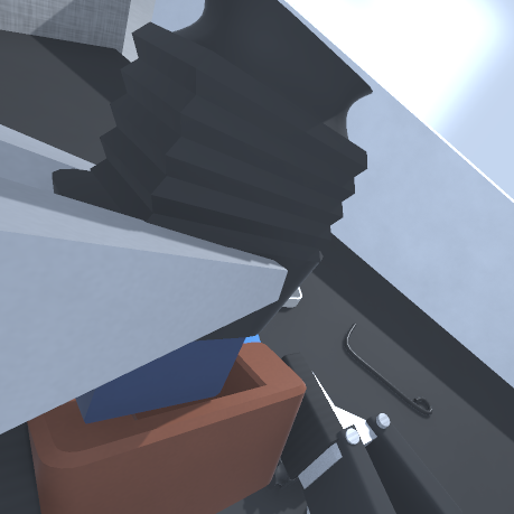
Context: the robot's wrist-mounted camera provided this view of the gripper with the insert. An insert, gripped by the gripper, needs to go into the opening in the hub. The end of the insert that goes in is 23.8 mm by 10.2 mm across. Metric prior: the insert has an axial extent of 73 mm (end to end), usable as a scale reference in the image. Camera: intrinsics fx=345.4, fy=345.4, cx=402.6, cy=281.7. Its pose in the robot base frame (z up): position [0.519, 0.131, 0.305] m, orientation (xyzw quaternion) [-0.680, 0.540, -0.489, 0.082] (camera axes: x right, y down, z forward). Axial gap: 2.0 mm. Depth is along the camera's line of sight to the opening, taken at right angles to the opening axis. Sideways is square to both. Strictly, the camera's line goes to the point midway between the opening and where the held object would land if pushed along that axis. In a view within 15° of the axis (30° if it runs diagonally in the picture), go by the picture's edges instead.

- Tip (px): [150, 391]
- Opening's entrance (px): [195, 380]
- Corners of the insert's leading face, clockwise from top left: [71, 386], [196, 368], [215, 396], [85, 424]
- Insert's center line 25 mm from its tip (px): [193, 289]
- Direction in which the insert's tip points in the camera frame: [-0.48, 0.85, 0.22]
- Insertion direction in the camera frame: [-0.38, 0.90, 0.23]
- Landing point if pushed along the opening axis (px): [148, 399]
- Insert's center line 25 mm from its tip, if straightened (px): [178, 283]
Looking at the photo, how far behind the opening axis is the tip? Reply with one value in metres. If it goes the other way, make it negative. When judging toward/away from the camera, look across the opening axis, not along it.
-0.008
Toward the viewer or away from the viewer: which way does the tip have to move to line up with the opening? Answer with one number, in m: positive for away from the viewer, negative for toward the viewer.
0.008
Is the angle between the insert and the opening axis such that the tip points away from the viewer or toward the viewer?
Away
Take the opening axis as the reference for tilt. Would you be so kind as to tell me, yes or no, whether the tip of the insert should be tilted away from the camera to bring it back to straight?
No
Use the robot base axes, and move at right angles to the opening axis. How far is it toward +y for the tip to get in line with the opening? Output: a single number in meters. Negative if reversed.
-0.007
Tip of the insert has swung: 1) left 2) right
1
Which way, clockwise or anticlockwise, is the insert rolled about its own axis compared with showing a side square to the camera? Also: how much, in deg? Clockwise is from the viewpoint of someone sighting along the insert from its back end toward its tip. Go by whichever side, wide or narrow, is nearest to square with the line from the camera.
Anticlockwise, 31 degrees
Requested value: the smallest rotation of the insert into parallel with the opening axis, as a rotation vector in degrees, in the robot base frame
[-6, 2, 2]
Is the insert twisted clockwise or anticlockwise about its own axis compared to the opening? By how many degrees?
0 degrees
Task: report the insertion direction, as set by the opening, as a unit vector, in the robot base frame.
[-0.39, -0.15, -0.91]
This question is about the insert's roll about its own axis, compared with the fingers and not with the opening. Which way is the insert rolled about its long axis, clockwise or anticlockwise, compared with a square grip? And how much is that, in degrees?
0 degrees
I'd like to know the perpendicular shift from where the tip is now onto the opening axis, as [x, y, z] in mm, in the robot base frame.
[8.2, -6.7, -2.4]
